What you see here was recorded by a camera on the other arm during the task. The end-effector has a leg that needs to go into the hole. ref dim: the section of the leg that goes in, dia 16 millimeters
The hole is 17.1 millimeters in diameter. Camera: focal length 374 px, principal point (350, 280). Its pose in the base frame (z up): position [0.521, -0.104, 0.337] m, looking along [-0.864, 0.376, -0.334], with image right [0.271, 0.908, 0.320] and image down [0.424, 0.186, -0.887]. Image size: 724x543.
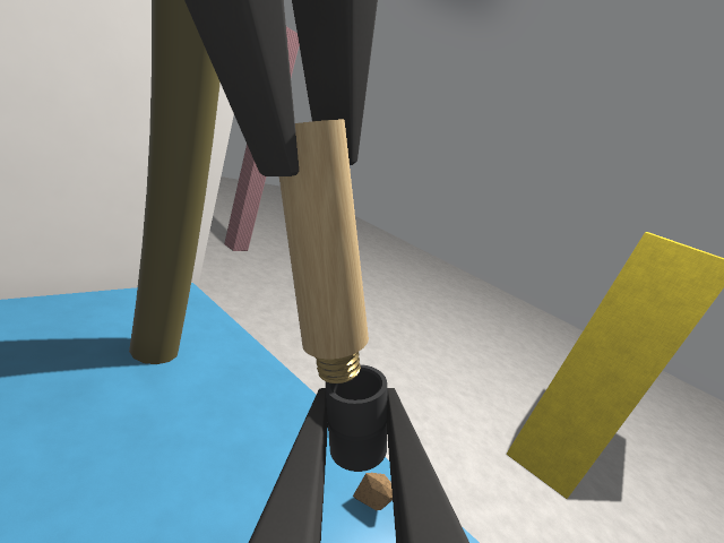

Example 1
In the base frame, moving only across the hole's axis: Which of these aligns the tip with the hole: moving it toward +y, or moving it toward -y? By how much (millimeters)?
+y, 3.9 mm
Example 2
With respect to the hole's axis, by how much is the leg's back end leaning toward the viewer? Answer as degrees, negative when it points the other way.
-1
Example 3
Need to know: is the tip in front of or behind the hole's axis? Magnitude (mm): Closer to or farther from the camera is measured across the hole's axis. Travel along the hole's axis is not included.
behind, 5.7 mm
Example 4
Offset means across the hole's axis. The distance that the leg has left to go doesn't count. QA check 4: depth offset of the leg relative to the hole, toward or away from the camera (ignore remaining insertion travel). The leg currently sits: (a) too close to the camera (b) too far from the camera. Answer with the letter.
b
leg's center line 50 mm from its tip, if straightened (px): (332, 238)
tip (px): (339, 371)
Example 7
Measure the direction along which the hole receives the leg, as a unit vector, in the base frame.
[0.08, 0.34, -0.94]
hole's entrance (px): (356, 382)
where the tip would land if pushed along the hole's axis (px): (339, 373)
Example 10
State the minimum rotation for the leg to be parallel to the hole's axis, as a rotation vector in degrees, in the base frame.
[-3, 2, 0]
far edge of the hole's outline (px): (354, 368)
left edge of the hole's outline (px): (331, 383)
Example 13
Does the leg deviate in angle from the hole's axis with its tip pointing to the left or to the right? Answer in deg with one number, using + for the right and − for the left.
+3
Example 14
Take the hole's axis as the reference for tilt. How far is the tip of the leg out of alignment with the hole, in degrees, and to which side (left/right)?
3 degrees, right
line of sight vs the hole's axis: 53°
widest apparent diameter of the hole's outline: 48 px
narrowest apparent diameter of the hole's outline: 30 px
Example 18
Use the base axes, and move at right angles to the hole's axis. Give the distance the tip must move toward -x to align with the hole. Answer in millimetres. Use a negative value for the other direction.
-6.9
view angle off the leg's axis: 55°
